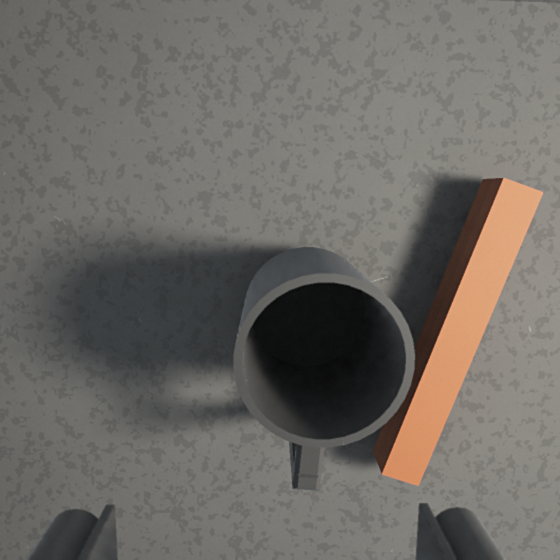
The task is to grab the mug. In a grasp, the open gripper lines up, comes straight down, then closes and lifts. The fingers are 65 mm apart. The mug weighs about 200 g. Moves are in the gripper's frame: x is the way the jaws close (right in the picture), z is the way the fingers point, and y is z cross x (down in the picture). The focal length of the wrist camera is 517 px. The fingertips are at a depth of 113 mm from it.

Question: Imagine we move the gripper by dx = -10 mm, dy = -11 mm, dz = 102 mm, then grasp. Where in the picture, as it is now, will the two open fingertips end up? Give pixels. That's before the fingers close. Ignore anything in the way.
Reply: (165, 349) and (324, 349)

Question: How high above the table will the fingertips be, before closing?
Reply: 83 mm

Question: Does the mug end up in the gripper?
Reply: Yes.

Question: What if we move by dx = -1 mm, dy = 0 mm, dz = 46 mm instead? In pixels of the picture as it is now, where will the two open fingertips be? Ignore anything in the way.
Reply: (158, 440) and (370, 439)
